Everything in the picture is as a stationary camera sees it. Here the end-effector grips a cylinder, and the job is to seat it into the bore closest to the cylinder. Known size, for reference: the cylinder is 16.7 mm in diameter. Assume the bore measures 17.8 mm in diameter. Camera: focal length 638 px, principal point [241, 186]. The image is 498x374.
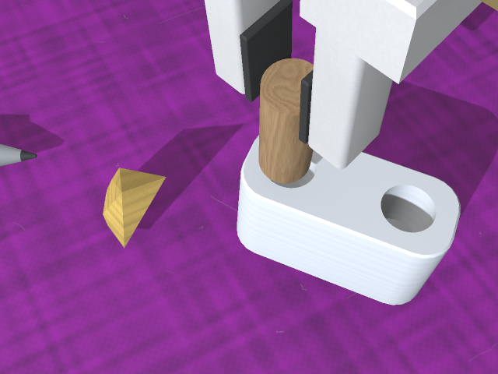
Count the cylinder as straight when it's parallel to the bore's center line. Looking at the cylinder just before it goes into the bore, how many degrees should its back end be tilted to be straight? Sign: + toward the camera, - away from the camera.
-11°
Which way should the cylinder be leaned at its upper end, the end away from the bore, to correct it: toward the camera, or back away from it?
Back away from it
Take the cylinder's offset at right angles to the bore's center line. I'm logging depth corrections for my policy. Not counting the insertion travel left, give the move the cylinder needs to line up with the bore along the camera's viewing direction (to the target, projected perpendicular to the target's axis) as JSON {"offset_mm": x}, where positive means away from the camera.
{"offset_mm": 2.9}
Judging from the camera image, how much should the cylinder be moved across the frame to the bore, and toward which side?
2.0 mm toward the right
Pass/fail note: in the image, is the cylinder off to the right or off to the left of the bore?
Off to the left
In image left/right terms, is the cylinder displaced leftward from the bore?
Yes
